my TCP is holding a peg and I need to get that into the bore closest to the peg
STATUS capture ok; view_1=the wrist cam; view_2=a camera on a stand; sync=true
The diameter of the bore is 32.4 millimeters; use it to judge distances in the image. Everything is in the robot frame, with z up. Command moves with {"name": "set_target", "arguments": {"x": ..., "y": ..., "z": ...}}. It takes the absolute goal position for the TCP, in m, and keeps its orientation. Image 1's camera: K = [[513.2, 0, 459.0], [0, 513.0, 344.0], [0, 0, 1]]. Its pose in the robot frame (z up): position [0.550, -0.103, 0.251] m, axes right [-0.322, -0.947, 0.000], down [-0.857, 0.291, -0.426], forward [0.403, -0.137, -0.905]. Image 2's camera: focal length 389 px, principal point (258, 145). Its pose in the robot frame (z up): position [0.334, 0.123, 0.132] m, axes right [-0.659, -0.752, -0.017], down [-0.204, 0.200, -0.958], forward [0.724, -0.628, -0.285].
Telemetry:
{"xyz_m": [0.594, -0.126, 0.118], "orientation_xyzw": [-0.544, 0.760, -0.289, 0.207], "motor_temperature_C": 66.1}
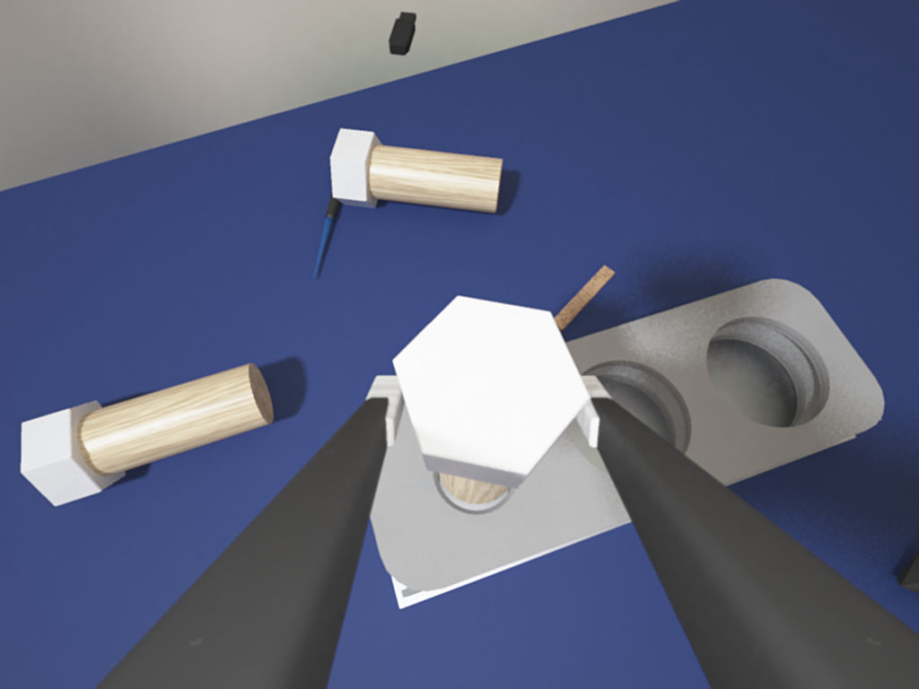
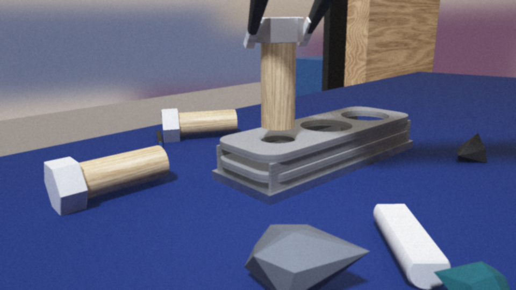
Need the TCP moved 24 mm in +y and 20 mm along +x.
{"name": "set_target", "arguments": {"x": 0.614, "y": -0.102, "z": 0.118}}
